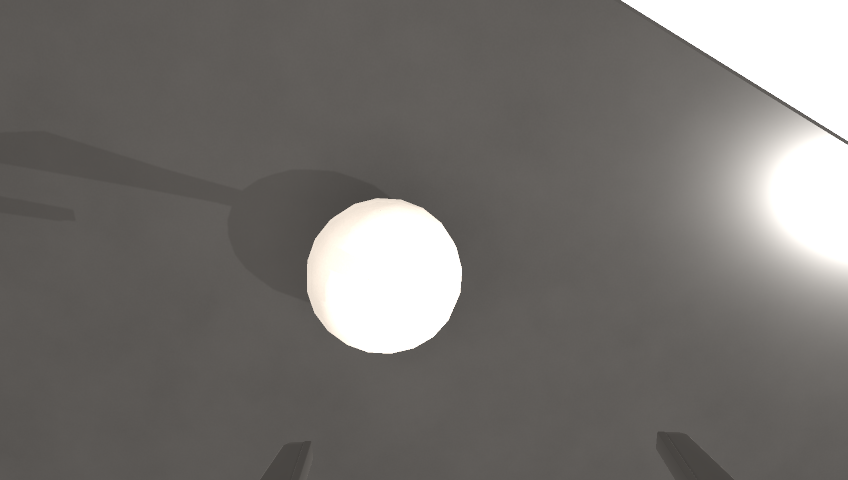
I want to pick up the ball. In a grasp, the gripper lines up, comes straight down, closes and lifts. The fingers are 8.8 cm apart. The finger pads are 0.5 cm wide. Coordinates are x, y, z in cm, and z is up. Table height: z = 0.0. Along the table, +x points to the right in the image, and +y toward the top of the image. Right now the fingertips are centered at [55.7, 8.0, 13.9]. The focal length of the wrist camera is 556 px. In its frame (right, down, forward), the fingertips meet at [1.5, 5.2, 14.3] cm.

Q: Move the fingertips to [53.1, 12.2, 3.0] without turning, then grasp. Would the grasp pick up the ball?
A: No.

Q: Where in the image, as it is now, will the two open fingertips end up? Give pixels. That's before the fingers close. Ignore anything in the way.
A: [297, 200] and [504, 193]

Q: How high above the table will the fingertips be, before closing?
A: 3.0 cm
